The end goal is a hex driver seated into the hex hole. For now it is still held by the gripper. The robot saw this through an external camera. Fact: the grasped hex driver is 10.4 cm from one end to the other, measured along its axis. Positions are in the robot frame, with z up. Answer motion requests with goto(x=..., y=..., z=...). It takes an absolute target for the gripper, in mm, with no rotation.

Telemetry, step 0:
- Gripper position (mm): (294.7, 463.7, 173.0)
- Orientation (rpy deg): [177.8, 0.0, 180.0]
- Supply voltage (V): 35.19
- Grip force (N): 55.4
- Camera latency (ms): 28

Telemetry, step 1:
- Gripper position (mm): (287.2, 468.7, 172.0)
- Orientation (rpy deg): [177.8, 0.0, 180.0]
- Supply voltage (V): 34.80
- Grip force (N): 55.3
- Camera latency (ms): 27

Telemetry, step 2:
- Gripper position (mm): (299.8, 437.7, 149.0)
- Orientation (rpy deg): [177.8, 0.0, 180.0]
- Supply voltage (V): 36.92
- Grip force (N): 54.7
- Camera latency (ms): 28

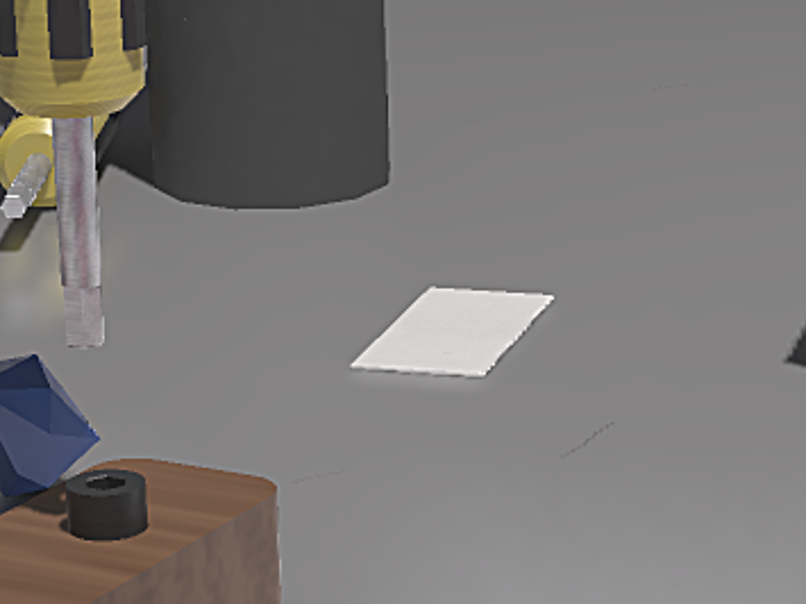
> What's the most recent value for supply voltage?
36.92 V
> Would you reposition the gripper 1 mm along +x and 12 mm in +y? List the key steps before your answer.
Now at (299.8, 437.7, 149.0)
Move by (1.0, 12.0, 0.0)
x: 299.8 + 1.0 = 300.8
y: 437.7 + 12.0 = 449.7
z: 149.0 + 0.0 = 149.0
Final answer: goto(x=300.8, y=449.7, z=149.0)
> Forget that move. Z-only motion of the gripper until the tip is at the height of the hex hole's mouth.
goto(x=299.8, y=437.7, z=125.6)
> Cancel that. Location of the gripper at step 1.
(287.2, 468.7, 172.0)
